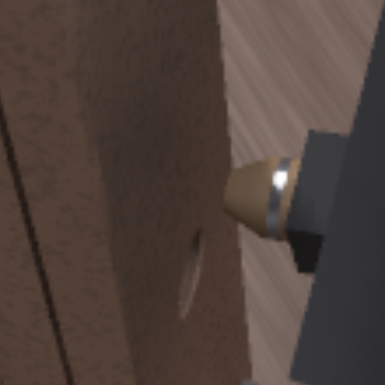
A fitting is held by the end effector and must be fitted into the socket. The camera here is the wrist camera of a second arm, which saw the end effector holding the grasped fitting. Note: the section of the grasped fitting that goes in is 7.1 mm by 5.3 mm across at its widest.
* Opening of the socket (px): [192, 272]
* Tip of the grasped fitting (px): [230, 191]
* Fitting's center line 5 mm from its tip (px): [288, 200]
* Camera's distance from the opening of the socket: 18.0 cm
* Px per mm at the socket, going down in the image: 11.9
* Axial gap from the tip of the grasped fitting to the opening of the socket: 0.23 cm
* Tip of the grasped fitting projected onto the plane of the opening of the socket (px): [203, 186]
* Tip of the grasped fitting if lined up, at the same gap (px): [218, 278]
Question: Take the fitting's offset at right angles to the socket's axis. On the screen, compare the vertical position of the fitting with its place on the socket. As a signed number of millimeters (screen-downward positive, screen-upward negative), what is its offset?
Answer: -7.2 mm
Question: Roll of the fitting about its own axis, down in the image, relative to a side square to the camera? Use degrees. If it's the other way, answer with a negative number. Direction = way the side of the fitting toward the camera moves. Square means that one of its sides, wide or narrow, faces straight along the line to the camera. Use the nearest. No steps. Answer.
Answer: -26.2
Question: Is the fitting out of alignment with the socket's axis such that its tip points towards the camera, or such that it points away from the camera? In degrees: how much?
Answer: 4.7° away
